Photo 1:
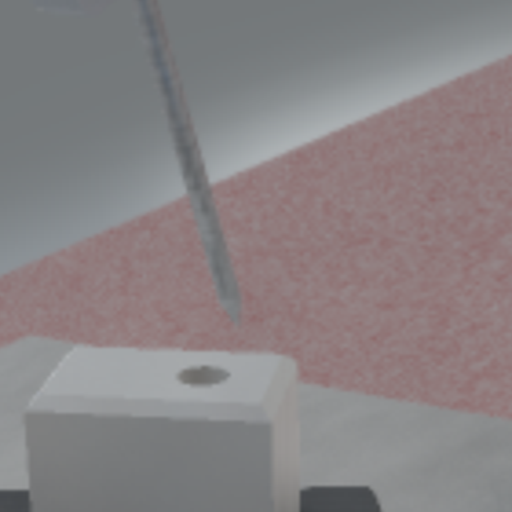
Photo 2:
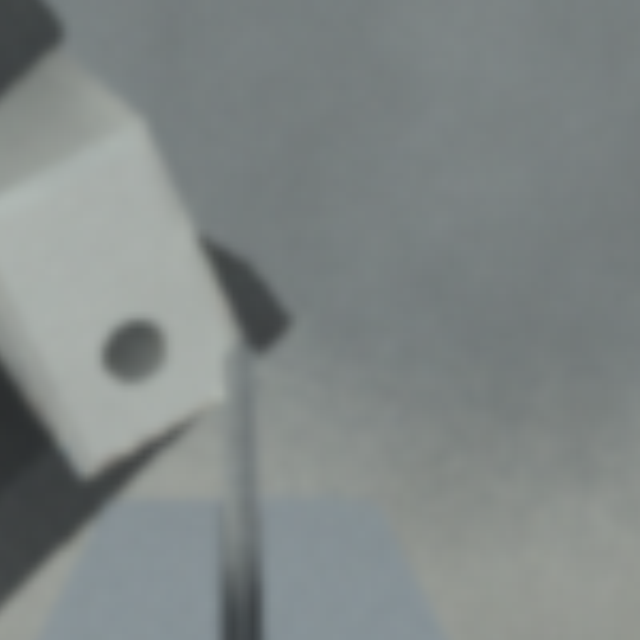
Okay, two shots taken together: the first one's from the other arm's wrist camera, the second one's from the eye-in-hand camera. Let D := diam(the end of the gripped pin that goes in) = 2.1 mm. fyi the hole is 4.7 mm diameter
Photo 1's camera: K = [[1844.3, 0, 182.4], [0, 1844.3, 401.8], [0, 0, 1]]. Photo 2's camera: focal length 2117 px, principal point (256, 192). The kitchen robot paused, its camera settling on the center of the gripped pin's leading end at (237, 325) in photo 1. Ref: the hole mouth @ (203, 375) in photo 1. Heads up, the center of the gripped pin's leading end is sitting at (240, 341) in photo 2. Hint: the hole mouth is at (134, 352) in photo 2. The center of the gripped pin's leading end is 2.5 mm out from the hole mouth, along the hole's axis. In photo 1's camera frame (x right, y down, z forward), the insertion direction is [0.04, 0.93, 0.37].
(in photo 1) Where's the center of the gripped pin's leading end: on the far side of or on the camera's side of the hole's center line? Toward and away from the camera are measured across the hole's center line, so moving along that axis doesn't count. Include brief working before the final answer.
Photo 1: tip at (237, 325), hole at (203, 375)
Photo 2: tip at (240, 341), hole at (134, 352)
Let g be the gap along the axis, d the offset away from photo 1's camera, and s the offset to the right in photo 1
s ≈ 3.3 mm
In photo 1 it looks 4.5 mm out along the axis: 0.93 g + 0.36 d = 4.5
In photo 2 it looks 6.0 mm across the axis (right is positive): 1.0 d - 0.02 s = 6.0
Solving: g = 2.5 mm, d = 6.1 mm
So: Far side

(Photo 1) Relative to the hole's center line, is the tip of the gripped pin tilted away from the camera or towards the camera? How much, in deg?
Away, 16 degrees

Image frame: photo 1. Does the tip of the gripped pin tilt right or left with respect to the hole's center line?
Right

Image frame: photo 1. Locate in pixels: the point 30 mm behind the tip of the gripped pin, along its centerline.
(154, 34)

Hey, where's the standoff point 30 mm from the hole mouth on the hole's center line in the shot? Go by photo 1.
(191, 36)

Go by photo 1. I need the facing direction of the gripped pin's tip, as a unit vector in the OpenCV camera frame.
[0.24, 0.76, 0.60]

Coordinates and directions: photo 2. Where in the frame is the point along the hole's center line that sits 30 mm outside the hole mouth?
(295, 543)

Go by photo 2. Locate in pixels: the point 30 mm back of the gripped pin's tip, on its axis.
(241, 537)

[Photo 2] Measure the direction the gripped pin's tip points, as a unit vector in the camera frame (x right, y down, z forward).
[-0.01, -0.30, 0.96]

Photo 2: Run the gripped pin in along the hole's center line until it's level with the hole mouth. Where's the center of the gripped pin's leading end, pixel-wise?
(228, 328)

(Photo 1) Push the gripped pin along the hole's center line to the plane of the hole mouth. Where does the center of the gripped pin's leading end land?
(238, 351)

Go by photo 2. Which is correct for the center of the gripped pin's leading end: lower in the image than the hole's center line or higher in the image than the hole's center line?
Higher

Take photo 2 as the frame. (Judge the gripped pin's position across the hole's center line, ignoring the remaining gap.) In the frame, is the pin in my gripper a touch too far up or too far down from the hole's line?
up
